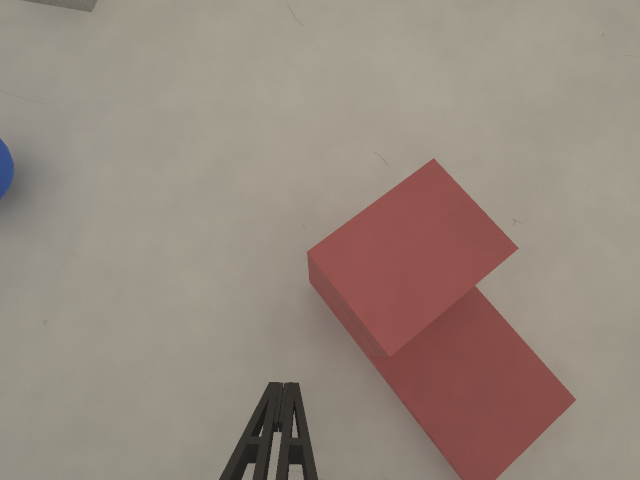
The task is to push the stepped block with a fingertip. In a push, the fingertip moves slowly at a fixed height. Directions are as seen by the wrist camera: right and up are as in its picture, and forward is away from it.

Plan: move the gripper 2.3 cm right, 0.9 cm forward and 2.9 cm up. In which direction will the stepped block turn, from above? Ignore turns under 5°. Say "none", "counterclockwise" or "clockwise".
clockwise

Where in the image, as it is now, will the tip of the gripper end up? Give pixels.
(345, 303)

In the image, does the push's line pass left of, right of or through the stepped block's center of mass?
Left of it
